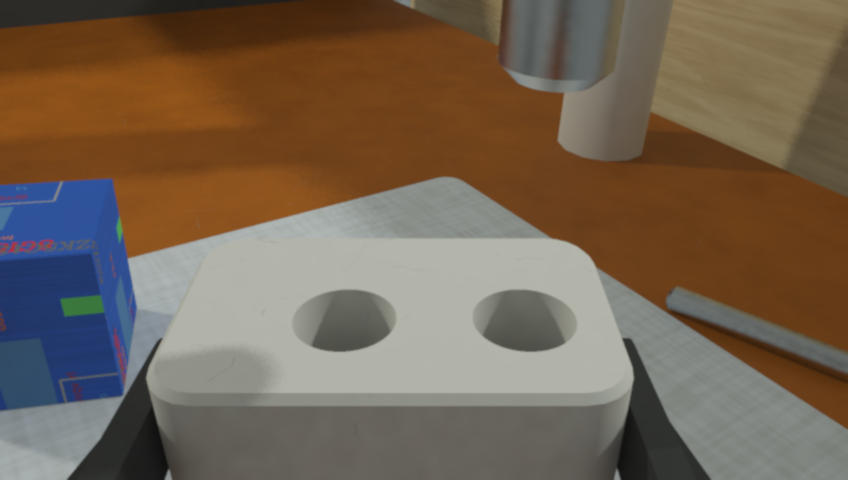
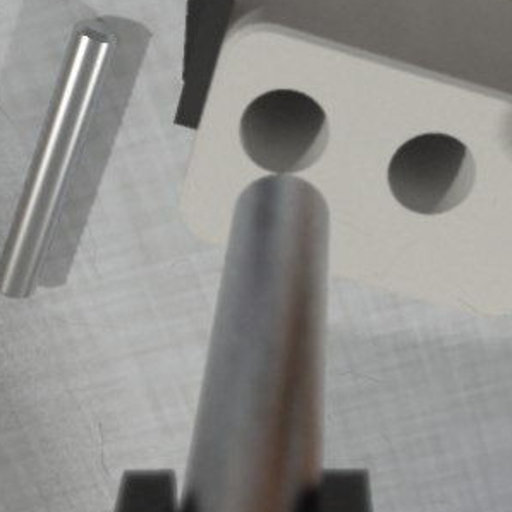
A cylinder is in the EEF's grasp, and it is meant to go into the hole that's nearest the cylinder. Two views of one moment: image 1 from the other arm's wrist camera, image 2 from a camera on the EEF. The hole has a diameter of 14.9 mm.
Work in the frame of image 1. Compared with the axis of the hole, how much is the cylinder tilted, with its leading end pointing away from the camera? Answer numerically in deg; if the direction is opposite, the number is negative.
-1

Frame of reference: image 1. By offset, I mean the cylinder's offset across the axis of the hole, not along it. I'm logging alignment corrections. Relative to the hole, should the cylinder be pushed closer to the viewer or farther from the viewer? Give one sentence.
It should be pushed farther from the viewer.

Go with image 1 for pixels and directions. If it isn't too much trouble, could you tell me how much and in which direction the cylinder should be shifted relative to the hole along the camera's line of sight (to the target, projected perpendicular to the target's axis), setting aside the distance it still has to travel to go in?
2 mm away from the camera
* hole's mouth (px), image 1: (524, 318)
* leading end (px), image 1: (553, 79)
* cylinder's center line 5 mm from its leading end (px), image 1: (558, 36)
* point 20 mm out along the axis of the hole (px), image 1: (535, 194)
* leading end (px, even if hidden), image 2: (282, 212)
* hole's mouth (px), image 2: (284, 132)
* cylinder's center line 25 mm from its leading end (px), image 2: (273, 299)
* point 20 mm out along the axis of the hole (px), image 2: (283, 180)
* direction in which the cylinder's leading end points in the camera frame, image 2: [0.02, -0.50, 0.87]
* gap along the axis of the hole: 36 mm
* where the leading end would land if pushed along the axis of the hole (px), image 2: (284, 120)
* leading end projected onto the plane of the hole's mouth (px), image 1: (530, 327)

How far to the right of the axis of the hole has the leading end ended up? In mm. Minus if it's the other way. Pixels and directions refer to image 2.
0

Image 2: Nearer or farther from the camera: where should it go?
farther
